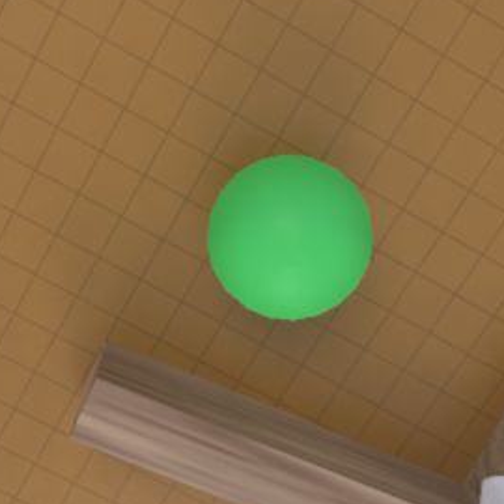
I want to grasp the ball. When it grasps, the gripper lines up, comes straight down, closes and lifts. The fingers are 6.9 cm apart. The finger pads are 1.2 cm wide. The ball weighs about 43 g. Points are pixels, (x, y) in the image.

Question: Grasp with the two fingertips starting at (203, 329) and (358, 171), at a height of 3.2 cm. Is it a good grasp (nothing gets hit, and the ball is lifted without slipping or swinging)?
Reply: Yes
